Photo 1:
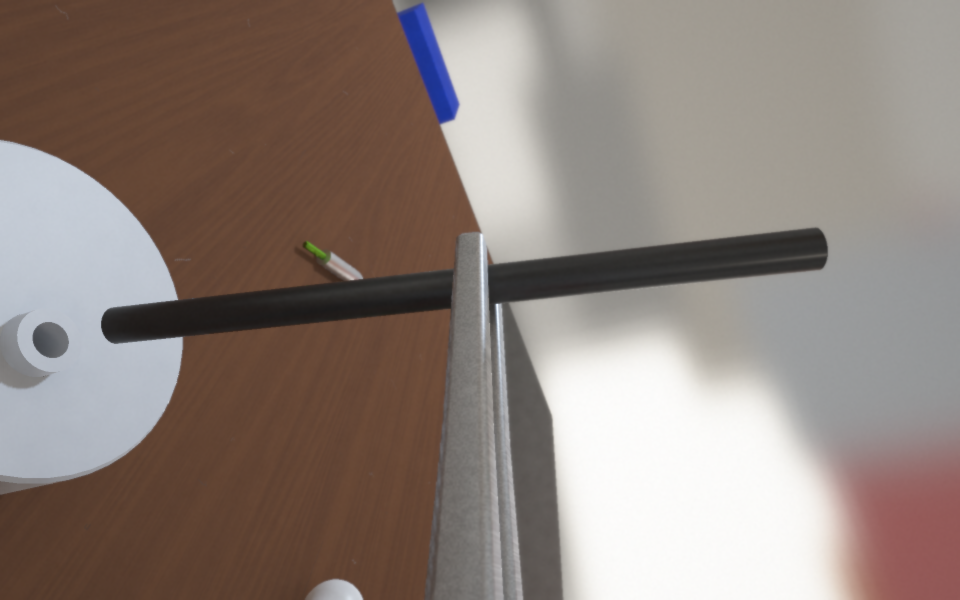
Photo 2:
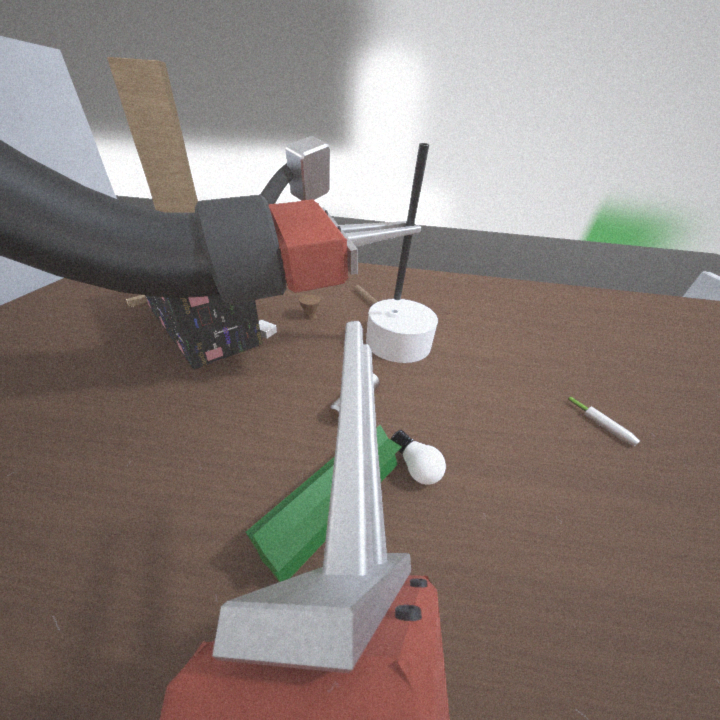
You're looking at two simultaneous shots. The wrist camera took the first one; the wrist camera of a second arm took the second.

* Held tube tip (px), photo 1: (115, 325)
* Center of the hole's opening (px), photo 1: (51, 339)
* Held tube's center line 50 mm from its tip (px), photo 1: (352, 299)
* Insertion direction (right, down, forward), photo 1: [-0.94, 0.24, 0.23]
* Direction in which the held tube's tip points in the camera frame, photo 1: [-0.99, 0.10, 0.13]
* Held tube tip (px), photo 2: (397, 298)
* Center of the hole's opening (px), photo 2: (394, 311)
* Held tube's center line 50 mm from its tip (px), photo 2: (405, 253)
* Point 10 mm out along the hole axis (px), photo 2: (396, 302)
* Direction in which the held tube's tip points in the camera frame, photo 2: [-0.05, 0.67, 0.74]
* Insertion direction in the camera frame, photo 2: [-0.06, 0.79, 0.61]
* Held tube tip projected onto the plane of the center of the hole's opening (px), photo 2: (395, 311)
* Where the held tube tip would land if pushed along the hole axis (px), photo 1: (56, 342)
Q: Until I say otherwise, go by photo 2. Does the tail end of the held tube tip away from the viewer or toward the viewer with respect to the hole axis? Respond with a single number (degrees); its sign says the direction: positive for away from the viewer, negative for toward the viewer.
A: -10
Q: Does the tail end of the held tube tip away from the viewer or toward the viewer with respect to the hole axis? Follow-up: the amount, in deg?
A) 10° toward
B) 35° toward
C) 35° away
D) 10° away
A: A
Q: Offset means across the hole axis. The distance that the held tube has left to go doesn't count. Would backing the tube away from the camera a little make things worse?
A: No
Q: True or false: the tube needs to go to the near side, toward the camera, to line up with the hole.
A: False
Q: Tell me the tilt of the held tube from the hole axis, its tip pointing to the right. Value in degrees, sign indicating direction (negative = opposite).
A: -1
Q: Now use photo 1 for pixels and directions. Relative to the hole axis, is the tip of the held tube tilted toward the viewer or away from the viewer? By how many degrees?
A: Toward, 5°
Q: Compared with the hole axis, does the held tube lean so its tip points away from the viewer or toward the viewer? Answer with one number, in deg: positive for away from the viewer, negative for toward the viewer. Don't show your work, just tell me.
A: -5
